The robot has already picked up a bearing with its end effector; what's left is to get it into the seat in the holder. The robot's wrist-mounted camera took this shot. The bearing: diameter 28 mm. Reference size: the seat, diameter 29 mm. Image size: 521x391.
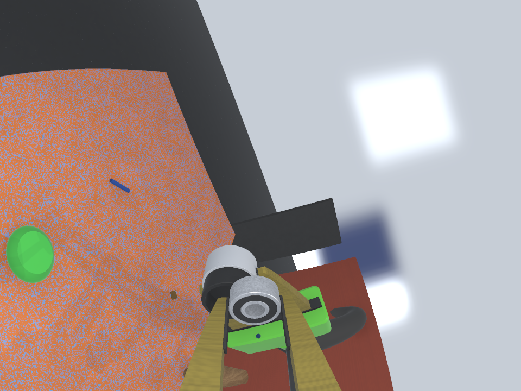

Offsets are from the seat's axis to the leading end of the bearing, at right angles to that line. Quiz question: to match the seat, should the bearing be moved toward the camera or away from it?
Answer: Away from it
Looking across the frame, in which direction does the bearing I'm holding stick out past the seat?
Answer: To the right.
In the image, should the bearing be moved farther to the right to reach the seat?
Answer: No
